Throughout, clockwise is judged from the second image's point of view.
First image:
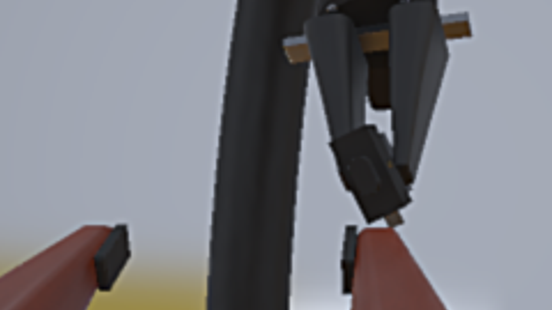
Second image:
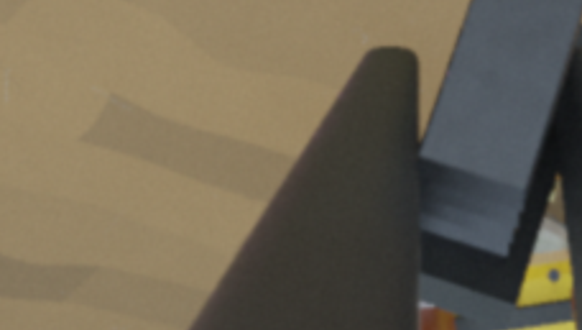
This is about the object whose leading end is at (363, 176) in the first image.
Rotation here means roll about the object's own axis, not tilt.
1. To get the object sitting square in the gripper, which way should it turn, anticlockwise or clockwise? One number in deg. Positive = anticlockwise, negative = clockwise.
19
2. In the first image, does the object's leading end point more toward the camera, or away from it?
toward
